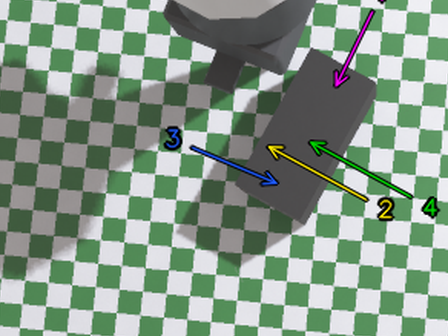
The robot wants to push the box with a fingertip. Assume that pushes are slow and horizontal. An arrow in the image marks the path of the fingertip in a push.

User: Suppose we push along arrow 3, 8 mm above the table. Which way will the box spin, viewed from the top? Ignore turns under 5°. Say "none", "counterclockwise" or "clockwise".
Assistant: counterclockwise
